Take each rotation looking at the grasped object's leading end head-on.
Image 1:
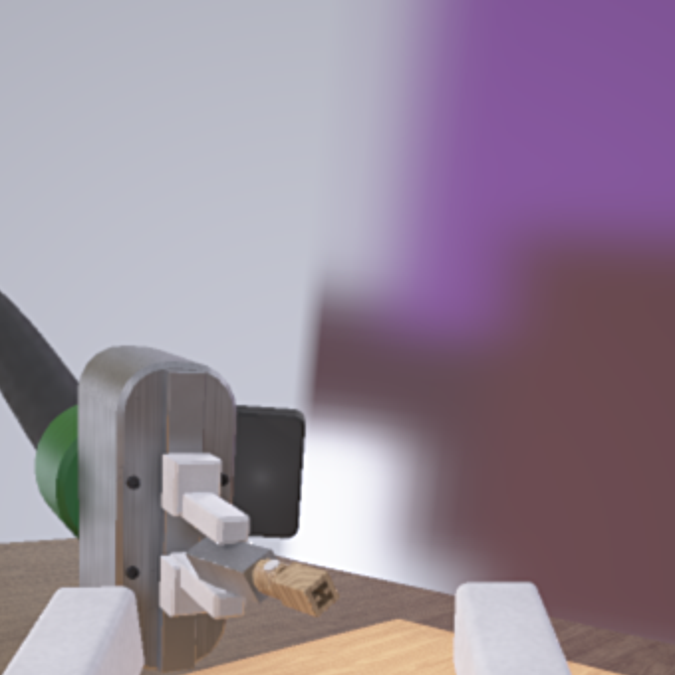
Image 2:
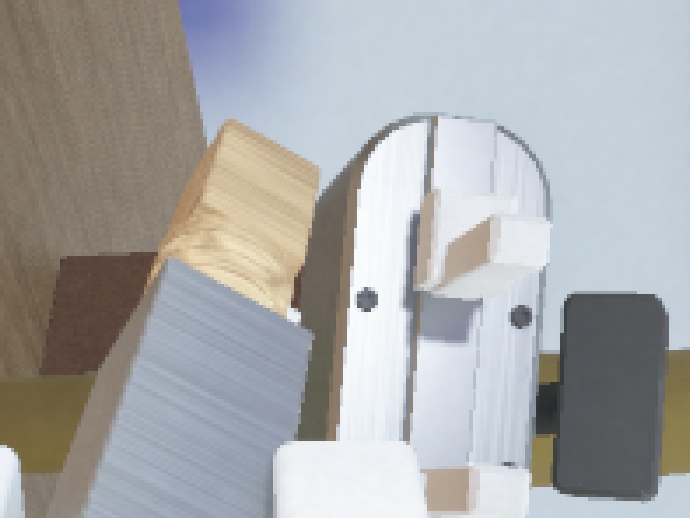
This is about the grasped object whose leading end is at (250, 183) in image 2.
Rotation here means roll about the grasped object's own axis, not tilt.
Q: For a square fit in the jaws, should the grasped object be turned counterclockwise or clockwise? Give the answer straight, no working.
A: clockwise
